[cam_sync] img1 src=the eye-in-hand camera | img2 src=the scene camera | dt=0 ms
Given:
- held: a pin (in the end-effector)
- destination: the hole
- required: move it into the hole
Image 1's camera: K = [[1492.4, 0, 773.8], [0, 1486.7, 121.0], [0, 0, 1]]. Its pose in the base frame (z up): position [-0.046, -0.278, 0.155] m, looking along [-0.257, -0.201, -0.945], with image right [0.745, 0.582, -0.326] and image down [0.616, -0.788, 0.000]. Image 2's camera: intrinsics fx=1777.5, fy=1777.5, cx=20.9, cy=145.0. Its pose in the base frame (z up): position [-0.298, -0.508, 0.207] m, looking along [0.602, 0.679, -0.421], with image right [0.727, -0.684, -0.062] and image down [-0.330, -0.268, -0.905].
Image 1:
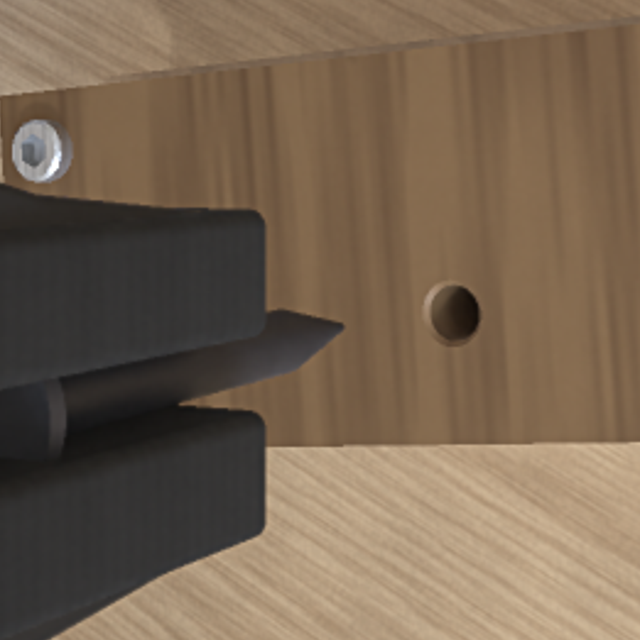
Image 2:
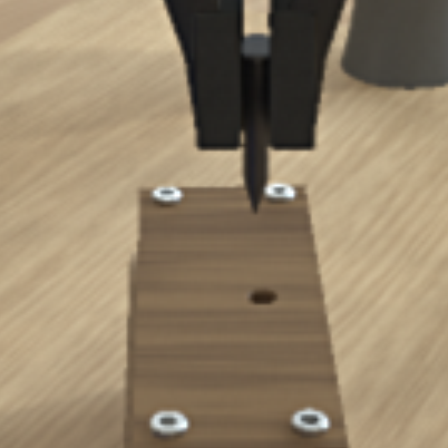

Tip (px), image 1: (340, 327)
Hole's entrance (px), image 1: (452, 313)
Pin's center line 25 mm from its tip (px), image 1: (71, 392)
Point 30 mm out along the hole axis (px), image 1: (200, 371)
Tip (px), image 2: (255, 212)
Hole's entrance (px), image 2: (261, 296)
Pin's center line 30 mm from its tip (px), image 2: (257, 51)
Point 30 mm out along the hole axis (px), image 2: (260, 142)
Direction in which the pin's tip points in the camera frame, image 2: [0.05, 0.90, 0.42]
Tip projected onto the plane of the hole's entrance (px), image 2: (255, 294)
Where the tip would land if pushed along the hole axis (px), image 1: (460, 301)
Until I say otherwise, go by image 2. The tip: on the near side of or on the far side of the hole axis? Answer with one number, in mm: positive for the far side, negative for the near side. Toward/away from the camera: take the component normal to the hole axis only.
0.8
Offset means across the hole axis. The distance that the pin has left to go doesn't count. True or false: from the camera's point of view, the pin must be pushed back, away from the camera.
False
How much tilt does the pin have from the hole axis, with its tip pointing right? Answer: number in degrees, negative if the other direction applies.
-1
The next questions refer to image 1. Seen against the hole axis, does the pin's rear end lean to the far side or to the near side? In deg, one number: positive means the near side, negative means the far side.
0
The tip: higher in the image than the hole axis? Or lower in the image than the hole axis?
Higher
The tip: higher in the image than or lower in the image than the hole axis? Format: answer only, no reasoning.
Higher
